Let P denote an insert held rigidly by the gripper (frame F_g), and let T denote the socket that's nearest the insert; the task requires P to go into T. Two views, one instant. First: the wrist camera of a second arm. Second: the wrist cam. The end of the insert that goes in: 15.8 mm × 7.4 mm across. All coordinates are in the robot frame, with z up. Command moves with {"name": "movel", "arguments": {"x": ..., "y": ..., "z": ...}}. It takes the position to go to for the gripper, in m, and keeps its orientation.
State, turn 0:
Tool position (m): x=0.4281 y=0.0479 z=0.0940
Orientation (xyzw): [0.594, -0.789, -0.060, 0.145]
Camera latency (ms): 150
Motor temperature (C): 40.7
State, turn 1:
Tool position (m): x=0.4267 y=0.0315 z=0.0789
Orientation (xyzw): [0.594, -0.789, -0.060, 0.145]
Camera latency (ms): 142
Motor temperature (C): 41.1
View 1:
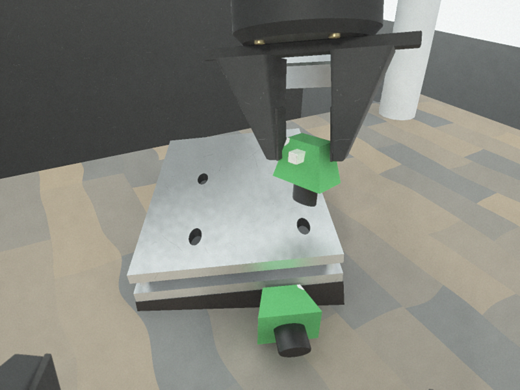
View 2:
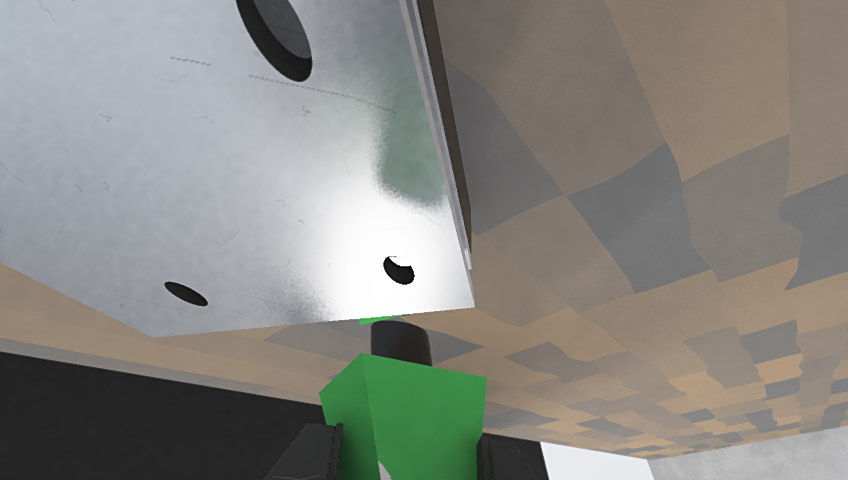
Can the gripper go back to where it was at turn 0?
{"name": "movel", "arguments": {"x": 0.4281, "y": 0.0479, "z": 0.0940}}
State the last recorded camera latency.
142 ms
